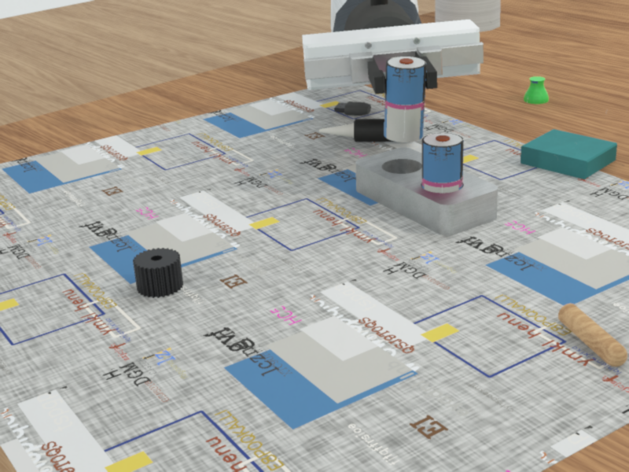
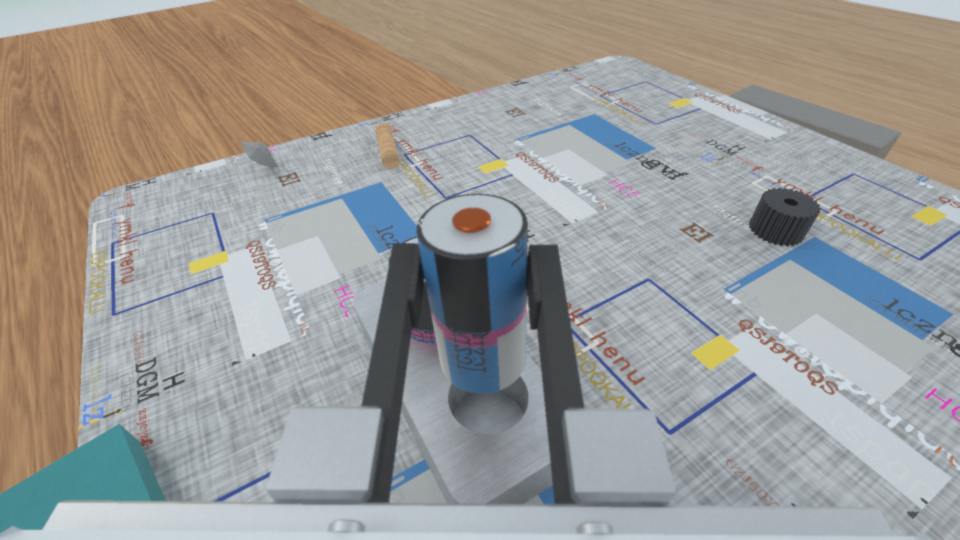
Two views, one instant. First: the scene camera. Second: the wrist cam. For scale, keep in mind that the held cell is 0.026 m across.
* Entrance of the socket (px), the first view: (401, 166)
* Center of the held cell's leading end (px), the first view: (403, 135)
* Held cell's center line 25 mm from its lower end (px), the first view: (404, 99)
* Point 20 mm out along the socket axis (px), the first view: (401, 138)
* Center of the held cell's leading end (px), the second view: (483, 357)
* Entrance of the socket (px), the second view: (488, 395)
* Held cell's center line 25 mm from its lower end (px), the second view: (478, 298)
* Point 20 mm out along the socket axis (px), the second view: (487, 361)
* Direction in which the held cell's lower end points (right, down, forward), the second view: [0.06, 0.75, 0.65]
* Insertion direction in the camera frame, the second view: [0.02, 0.72, 0.69]
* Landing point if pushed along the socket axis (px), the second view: (484, 395)
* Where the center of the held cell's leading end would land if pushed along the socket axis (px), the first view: (403, 166)

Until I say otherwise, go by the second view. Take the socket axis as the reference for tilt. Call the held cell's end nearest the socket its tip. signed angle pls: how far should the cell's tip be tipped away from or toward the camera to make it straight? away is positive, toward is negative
+3°

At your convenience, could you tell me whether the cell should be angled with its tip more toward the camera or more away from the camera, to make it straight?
Away

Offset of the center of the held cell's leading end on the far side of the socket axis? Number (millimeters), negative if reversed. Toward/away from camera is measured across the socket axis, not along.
0

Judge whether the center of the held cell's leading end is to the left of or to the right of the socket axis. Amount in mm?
1 mm left

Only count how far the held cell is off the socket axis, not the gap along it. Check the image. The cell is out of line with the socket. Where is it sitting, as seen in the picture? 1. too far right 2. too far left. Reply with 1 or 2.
2

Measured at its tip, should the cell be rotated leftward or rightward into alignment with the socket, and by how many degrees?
Leftward, 2°

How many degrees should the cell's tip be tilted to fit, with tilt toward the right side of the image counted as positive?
-2°

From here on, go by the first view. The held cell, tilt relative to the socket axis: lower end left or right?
Left

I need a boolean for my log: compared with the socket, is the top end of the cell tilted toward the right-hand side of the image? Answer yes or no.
yes
